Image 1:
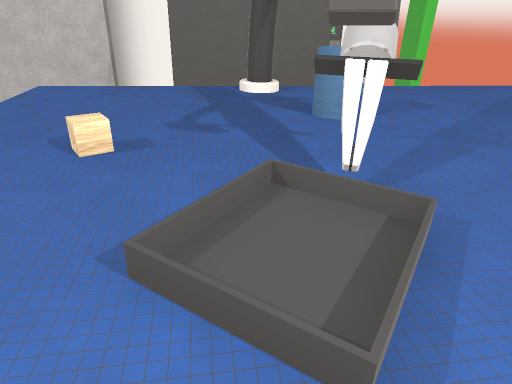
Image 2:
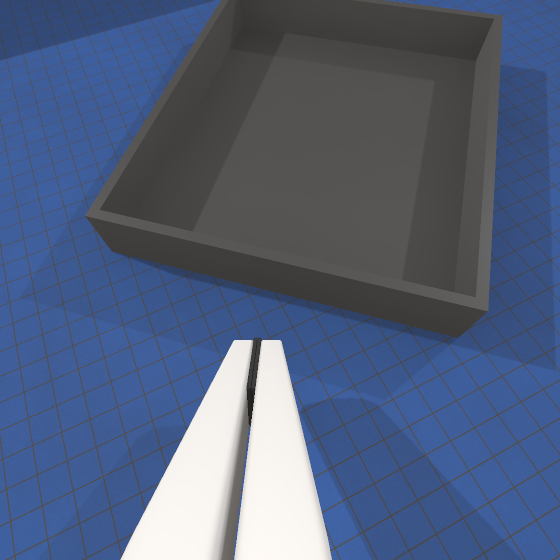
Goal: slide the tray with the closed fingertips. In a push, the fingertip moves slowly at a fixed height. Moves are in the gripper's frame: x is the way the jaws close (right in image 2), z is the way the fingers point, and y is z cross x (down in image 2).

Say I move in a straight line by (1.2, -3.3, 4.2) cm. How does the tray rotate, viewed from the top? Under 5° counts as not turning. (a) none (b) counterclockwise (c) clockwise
a

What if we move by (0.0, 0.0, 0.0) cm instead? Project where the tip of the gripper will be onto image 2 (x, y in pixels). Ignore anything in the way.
(258, 353)

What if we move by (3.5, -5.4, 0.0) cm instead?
(385, 179)
